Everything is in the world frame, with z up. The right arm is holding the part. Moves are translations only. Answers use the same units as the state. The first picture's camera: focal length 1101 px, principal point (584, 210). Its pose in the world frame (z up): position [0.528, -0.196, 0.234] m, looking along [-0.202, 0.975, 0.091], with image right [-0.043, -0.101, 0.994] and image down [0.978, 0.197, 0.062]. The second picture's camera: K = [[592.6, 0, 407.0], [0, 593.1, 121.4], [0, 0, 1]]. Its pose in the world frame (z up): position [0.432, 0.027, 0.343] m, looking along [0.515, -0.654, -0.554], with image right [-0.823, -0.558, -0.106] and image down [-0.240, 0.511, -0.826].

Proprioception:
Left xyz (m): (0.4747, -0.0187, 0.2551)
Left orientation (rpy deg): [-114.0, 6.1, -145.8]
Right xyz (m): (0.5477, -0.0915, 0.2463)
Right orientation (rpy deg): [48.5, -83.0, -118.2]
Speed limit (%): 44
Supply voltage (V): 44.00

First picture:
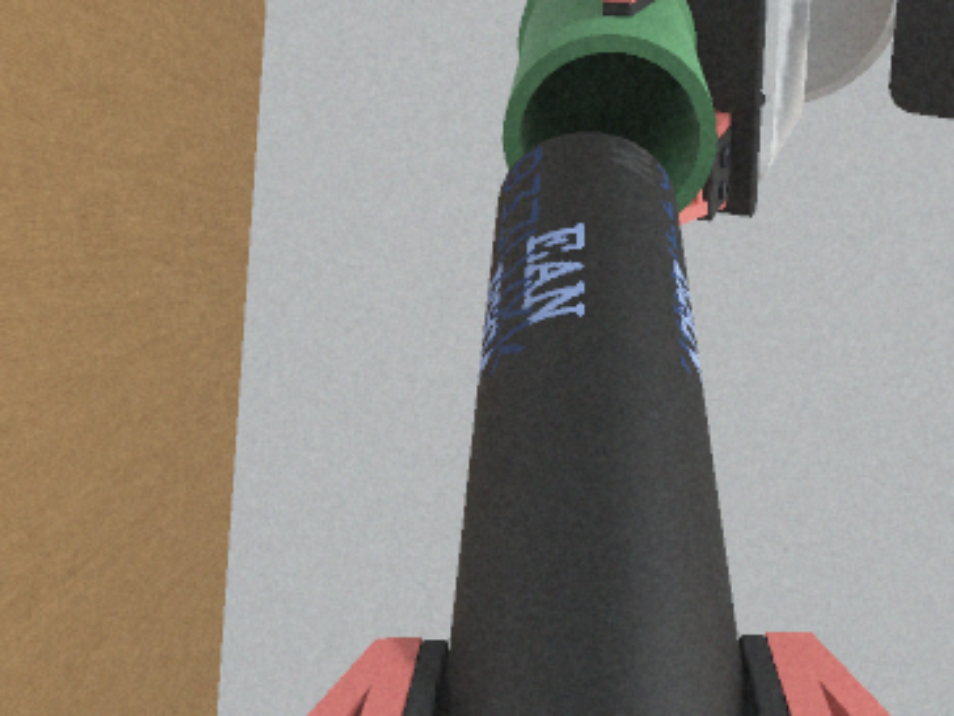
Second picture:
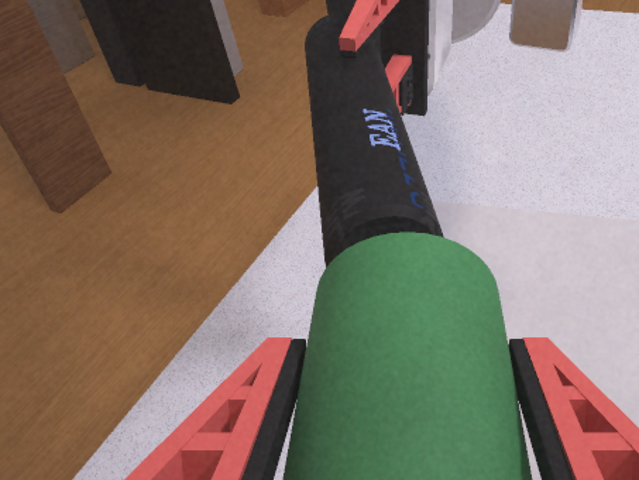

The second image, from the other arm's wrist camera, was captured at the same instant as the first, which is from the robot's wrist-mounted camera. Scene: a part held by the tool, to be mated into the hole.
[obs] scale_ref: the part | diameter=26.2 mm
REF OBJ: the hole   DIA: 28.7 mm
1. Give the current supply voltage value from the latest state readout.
44.00 V
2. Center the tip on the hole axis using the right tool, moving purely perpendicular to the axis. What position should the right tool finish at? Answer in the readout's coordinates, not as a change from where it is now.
(0.5439, -0.0944, 0.2493)
